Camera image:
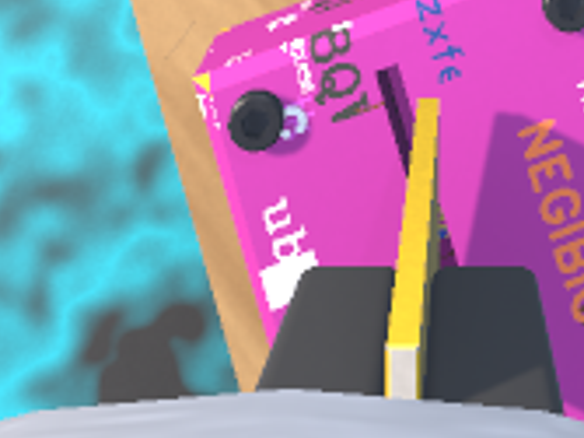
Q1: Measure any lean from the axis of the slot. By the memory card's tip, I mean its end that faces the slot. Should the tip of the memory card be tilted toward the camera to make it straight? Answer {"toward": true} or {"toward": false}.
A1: {"toward": false}

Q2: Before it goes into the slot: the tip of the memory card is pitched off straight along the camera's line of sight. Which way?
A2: Toward the lens

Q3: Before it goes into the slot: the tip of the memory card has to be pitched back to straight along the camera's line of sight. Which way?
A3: Away from the lens

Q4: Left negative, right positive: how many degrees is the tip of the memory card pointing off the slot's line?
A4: 6.4°

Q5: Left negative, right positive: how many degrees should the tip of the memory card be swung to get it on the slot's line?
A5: -6.4°

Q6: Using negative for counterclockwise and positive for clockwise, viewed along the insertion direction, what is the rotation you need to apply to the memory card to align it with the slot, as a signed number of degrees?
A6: -17.6°

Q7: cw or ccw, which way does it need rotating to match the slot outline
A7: ccw

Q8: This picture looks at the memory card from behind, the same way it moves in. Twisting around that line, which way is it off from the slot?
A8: Clockwise.

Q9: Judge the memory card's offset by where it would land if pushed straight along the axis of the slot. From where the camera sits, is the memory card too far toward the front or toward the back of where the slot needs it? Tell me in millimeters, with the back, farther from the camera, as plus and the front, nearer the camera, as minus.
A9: +1.8 mm

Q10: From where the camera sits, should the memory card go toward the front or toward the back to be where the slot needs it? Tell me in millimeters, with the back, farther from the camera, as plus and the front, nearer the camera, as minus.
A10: -1.8 mm
